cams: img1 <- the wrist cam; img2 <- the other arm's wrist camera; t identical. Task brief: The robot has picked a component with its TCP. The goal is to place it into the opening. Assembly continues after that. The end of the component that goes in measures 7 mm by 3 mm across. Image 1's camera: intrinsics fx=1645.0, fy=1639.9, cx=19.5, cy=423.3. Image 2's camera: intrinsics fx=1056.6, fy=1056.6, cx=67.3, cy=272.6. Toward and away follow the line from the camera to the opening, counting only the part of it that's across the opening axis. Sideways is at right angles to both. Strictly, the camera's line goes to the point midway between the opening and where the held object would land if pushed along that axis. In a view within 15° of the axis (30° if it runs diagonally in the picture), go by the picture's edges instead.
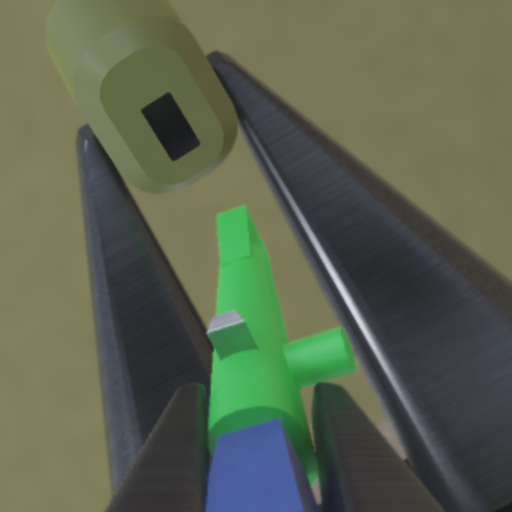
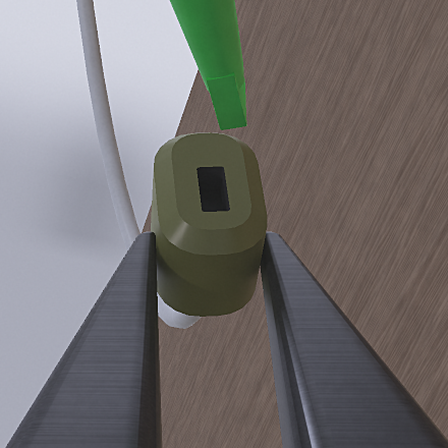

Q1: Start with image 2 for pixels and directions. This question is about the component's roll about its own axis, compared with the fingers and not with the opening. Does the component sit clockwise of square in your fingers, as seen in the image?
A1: No
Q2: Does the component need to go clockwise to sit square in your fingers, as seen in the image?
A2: Yes
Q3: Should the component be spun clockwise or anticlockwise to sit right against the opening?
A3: anticlockwise
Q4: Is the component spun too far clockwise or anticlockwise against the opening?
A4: clockwise
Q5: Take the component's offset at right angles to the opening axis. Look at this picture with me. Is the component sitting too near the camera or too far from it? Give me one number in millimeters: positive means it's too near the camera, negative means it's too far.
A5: +3.5 mm
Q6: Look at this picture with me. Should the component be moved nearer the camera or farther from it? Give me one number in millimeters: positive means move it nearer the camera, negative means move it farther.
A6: -3.5 mm
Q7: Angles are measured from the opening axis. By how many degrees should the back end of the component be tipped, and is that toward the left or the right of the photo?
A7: 16°, toward the right.
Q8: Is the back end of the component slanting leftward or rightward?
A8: It slants leftward.
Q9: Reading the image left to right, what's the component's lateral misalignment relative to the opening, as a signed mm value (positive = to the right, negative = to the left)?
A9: +1.2 mm
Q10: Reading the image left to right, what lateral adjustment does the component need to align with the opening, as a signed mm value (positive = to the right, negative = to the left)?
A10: -1.2 mm
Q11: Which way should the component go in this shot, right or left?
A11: It should go left.
